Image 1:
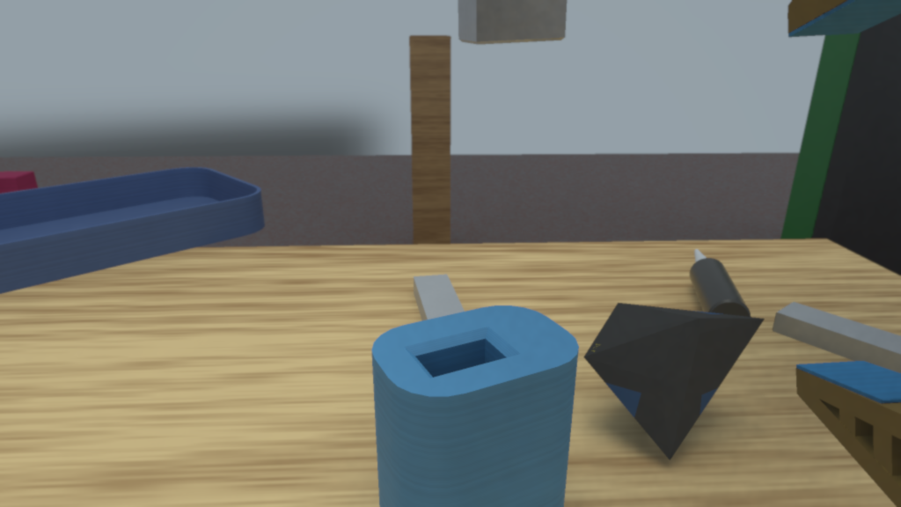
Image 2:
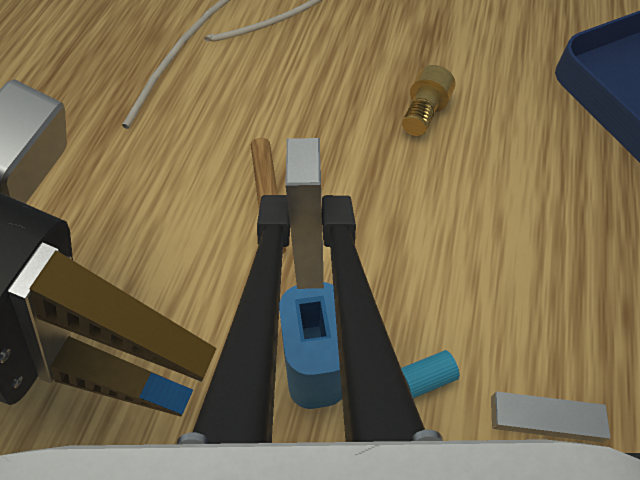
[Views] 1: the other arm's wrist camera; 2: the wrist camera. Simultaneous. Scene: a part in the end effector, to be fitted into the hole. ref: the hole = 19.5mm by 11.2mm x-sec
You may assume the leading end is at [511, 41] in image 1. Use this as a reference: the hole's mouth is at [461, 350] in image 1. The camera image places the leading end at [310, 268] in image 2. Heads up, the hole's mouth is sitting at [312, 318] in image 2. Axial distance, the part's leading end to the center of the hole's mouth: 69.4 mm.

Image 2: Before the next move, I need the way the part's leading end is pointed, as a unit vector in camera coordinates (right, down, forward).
[0.01, 0.56, 0.83]
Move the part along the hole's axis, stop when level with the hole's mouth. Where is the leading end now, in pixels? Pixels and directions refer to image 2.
[309, 335]
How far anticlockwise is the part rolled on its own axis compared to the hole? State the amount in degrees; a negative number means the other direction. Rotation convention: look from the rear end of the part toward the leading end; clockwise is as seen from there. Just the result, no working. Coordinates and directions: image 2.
-8
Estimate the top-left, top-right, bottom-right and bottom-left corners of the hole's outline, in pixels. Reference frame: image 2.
[299, 302], [320, 299], [326, 334], [304, 338]
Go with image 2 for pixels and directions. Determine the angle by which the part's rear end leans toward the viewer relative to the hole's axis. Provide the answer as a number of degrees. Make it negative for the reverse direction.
-2
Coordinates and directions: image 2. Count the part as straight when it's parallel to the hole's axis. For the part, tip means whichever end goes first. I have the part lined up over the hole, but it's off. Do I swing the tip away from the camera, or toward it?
Away from the camera.
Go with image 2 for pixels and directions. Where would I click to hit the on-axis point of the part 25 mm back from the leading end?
[307, 231]
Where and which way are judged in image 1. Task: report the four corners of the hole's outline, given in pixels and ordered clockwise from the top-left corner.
[414, 348], [485, 331], [508, 351], [434, 371]
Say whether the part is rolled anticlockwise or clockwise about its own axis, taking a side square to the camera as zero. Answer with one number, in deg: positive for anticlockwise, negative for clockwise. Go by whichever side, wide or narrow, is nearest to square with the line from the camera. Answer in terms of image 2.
-3
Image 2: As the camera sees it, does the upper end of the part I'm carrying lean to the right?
No
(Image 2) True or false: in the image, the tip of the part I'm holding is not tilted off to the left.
True
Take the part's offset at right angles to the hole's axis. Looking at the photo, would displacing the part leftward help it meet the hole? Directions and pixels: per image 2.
No
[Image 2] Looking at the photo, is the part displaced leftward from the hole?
Yes
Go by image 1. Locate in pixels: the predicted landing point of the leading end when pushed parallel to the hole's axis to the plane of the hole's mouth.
[499, 347]
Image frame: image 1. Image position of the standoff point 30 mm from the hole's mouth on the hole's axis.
[463, 231]
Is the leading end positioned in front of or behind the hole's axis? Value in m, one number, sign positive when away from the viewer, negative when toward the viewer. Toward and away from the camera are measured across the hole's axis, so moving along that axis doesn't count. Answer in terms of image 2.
-0.0092
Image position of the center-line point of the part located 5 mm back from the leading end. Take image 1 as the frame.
[511, 14]
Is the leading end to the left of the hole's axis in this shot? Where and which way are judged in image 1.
no
